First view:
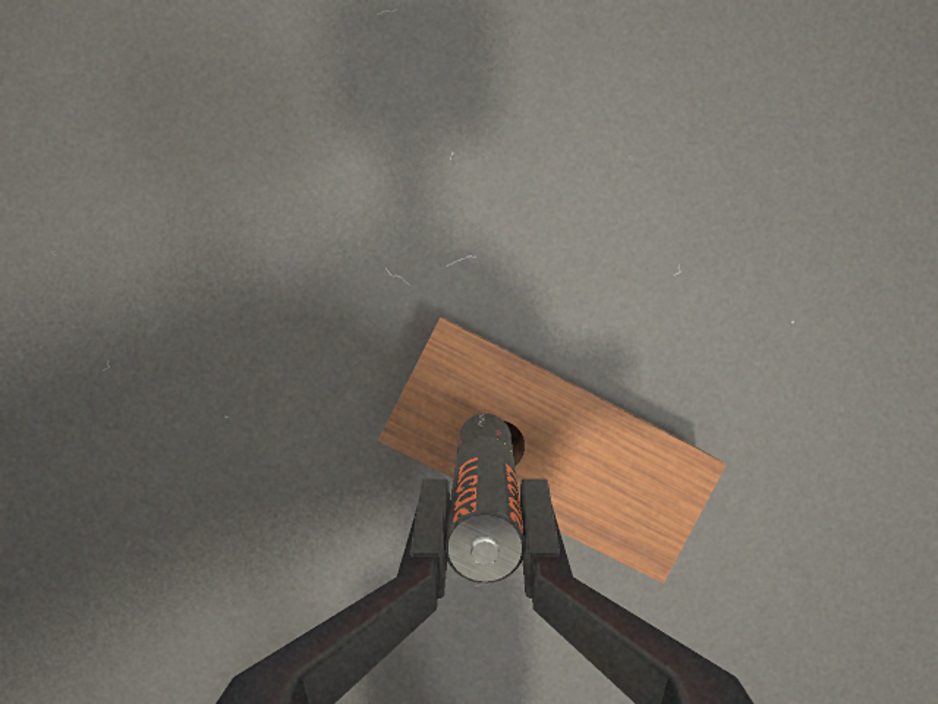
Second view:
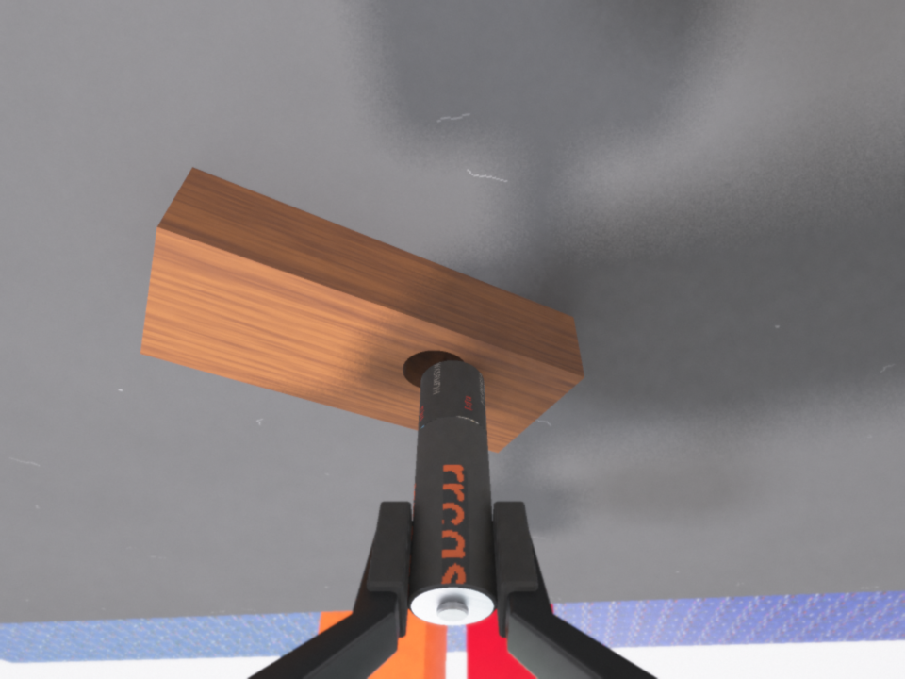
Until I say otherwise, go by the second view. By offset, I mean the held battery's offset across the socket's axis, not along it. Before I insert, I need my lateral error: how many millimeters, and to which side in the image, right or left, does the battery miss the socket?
4 mm, right
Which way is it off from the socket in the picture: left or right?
Right
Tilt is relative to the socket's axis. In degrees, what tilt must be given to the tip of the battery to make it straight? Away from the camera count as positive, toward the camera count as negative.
-8°
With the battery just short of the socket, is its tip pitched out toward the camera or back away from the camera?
Back away from the camera
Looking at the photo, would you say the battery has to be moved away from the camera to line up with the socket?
No
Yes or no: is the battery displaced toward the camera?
No
